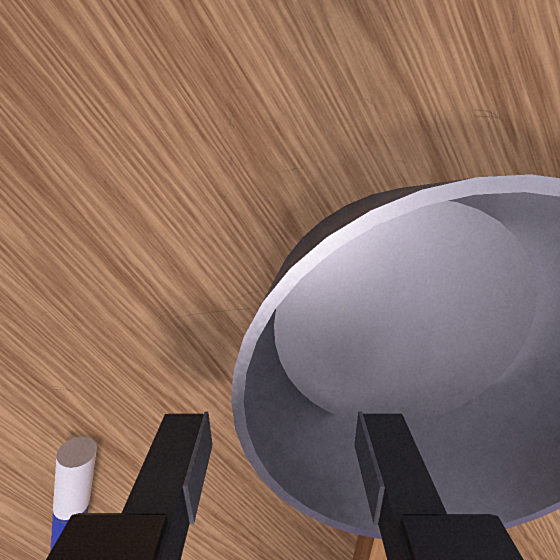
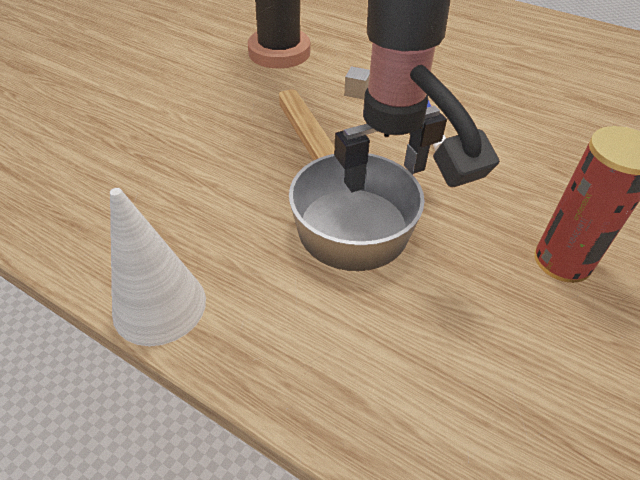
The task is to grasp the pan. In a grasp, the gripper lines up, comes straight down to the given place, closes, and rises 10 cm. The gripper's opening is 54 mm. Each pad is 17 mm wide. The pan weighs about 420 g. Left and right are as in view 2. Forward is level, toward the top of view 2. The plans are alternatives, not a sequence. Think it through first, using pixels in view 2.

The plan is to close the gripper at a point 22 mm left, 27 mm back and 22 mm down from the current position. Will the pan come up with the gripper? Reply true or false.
Open fingertips: [339, 218] and [386, 203]
Their height above the table: 5 mm
Way in: a finger hits the pan at [397, 166].
Answer: false

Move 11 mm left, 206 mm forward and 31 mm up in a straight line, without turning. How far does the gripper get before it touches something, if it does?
Path of the gripper's tip: [384, 177] to [364, 49]
Height above the table: 28 mm to 59 mm
After 15 mm, a finger hits the pan at [356, 168].
Answer: About 15 mm

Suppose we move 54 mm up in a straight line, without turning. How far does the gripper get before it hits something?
Path of the gripper's tip: [384, 177] to [391, 133]
Height above the table: 28 mm to 82 mm
Nothing is in the way.
Answer: All the way
